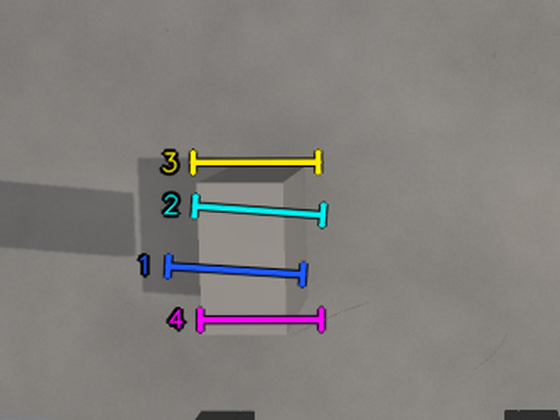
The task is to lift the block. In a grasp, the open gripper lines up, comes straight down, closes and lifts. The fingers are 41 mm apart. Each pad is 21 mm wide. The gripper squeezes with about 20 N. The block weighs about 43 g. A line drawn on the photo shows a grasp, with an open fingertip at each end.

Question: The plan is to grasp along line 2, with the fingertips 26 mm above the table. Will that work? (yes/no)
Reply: yes
